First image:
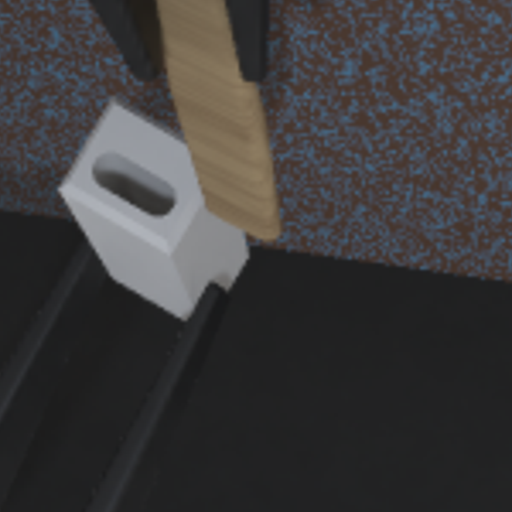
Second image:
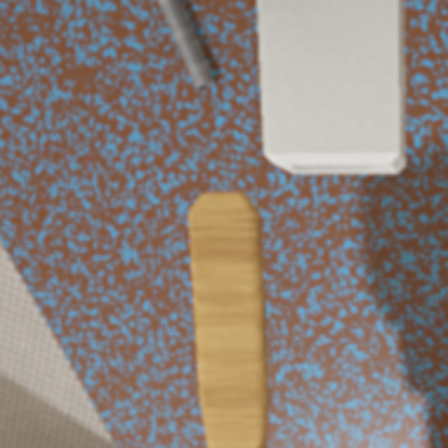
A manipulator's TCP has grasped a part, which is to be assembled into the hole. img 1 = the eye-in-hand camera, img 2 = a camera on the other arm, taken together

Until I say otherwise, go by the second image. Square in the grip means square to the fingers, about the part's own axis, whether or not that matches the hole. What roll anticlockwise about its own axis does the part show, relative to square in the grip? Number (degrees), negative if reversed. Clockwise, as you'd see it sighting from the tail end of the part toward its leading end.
-25
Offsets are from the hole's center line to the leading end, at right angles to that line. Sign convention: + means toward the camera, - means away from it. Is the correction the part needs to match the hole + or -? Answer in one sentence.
The correction is +.
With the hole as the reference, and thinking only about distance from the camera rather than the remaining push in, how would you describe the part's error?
Further from the camera than the target
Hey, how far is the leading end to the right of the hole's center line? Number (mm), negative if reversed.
-23
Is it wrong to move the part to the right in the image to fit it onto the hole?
No
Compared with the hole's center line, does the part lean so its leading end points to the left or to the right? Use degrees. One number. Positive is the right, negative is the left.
0
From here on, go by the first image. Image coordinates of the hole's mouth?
[134, 184]
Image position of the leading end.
[245, 223]
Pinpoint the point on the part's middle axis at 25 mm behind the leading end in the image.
[231, 162]
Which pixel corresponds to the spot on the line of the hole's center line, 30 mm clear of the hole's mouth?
[98, 103]
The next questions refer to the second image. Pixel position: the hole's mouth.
[336, 167]
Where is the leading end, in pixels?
[223, 193]
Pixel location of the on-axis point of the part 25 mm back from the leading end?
[230, 311]
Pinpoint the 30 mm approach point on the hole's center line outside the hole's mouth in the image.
[340, 313]
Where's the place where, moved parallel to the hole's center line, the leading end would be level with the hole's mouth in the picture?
[222, 170]
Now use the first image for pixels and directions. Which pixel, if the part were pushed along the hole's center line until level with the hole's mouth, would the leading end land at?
[247, 233]
